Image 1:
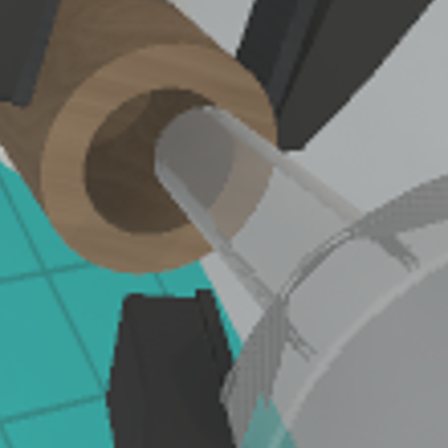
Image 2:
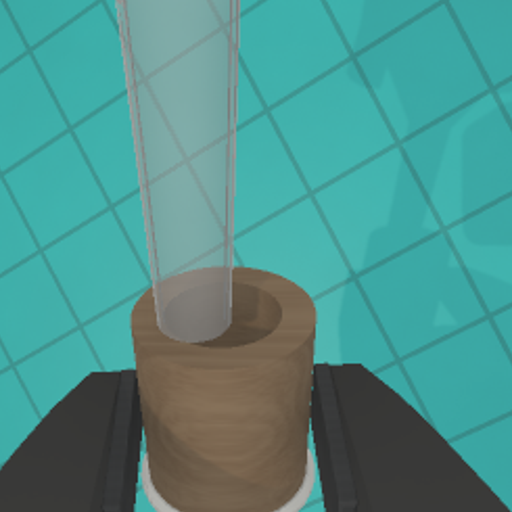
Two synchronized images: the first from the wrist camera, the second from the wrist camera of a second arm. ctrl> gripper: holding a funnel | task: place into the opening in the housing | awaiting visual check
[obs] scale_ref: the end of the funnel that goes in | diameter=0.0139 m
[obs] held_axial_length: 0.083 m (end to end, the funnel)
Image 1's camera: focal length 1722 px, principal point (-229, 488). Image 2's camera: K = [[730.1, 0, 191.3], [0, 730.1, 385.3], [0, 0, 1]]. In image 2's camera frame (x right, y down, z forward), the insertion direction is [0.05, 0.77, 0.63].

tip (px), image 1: (199, 153)
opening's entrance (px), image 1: (159, 163)
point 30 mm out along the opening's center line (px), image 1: (245, 264)
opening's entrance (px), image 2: (222, 313)
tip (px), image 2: (194, 320)
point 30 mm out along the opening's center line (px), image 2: (216, 116)
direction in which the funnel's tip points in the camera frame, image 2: [0.04, 0.75, 0.66]
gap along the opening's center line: 0.3 mm
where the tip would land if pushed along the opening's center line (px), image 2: (194, 321)
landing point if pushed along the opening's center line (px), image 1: (199, 152)

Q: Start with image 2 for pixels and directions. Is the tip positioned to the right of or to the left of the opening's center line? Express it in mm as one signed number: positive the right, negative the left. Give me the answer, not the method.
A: -4.4

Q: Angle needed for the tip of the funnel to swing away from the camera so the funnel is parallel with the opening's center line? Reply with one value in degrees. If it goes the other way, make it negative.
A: -2

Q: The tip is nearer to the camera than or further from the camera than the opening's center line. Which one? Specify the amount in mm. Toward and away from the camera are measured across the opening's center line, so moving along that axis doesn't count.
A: 2.1 mm nearer

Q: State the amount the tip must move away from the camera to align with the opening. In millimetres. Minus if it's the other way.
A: +2.1

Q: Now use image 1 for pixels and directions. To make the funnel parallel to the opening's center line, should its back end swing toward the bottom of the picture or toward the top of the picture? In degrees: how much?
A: 2 degrees down

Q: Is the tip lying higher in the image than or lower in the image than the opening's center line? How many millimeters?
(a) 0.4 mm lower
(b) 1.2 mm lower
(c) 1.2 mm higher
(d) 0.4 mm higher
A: c

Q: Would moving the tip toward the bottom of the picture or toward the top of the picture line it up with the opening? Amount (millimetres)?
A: 1.2 mm down
